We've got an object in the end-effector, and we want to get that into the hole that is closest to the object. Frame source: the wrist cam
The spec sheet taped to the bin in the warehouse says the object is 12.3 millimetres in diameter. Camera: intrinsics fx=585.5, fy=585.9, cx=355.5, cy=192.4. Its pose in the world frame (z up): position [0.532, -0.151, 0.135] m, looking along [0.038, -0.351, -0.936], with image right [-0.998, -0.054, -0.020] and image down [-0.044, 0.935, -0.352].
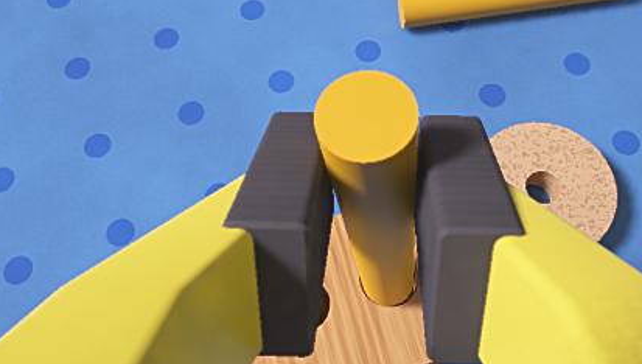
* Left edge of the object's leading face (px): (362, 281)
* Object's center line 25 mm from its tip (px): (383, 250)
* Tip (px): (388, 280)
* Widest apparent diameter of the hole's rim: 57 px
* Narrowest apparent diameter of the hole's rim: 55 px
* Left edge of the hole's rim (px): (360, 277)
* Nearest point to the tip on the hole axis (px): (389, 276)
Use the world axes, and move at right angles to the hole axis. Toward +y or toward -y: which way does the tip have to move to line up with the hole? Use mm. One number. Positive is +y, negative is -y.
-1
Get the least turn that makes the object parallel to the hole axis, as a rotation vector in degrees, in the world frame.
[-2, -4, 0]
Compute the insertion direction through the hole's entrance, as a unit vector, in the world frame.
[0.00, 0.00, -1.00]
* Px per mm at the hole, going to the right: 4.1
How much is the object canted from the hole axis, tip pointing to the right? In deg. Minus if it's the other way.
+4
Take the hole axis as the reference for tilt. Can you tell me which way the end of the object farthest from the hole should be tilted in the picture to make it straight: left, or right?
Right
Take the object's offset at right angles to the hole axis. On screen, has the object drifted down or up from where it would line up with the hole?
Down
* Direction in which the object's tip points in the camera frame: [0.08, 0.38, 0.92]
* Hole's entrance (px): (389, 277)
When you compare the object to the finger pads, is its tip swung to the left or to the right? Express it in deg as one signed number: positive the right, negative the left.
+4
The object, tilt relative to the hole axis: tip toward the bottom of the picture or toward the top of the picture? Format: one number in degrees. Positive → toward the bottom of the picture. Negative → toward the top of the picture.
+2
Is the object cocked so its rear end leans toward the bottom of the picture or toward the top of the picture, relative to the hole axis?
Up
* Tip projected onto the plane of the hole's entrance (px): (387, 281)
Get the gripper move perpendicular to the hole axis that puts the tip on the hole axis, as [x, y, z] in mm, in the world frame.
[-0.2, -1.0, 0.0]
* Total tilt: 4°
